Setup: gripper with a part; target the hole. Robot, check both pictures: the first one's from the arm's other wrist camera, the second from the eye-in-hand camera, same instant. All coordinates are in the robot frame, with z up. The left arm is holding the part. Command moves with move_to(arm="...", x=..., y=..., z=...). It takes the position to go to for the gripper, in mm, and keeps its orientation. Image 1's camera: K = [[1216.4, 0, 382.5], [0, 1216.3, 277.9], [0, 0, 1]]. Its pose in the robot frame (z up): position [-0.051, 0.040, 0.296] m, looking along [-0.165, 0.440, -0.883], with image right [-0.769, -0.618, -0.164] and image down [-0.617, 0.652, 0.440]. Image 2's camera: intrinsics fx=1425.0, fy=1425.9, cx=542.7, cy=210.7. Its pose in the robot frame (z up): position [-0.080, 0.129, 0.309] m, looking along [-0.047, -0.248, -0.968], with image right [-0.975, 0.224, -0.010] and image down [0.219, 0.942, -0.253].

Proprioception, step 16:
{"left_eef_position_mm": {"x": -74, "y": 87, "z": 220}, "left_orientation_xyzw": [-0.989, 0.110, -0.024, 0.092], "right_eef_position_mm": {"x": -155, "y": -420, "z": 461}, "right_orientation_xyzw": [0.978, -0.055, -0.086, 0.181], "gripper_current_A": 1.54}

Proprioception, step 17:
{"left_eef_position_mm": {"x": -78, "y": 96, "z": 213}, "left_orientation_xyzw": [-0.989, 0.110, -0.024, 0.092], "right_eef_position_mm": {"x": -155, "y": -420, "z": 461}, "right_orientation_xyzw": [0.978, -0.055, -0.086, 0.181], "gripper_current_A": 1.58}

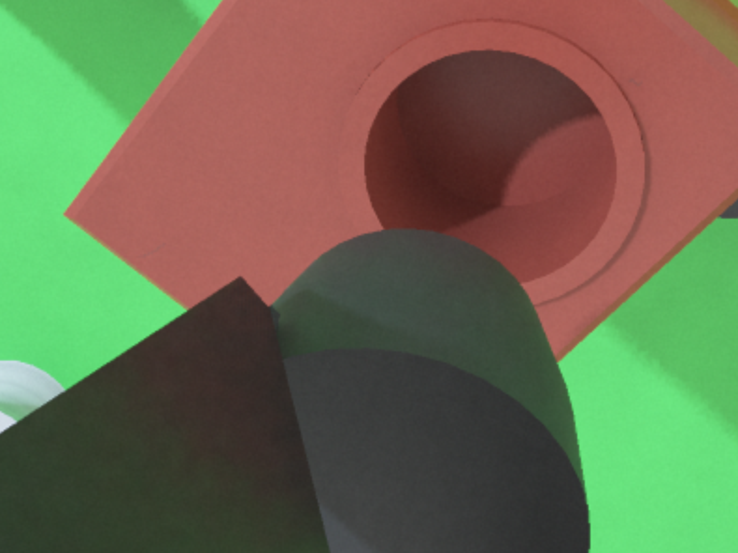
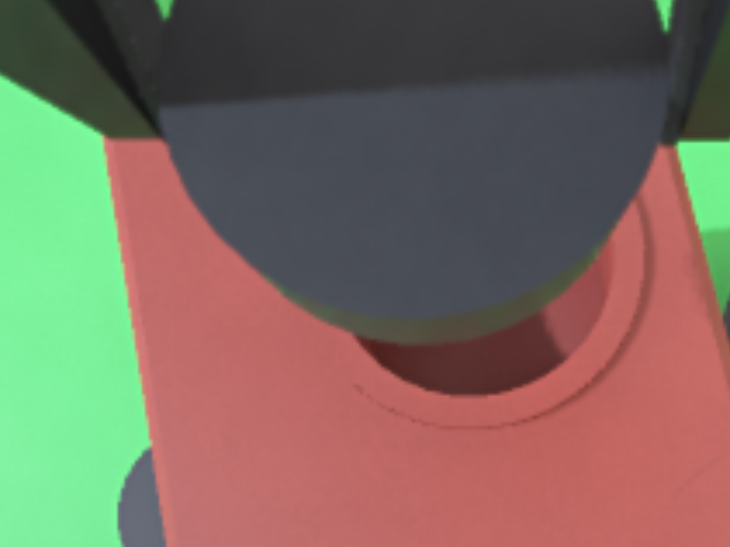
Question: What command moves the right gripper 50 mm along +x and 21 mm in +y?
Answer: move_to(arm="right", x=-105, y=-399, z=461)
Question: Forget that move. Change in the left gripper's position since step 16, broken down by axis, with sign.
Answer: {"x": -4, "y": 9, "z": -7}
